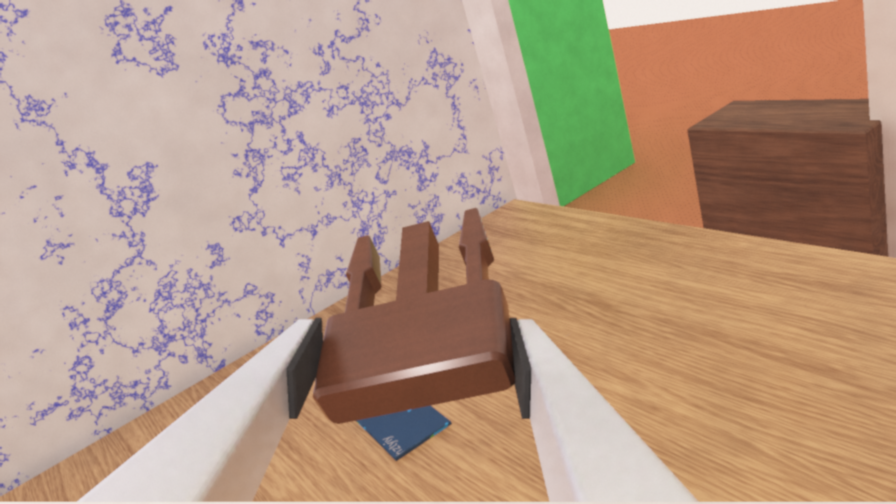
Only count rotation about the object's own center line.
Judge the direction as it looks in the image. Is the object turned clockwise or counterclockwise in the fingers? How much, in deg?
counterclockwise, 17°
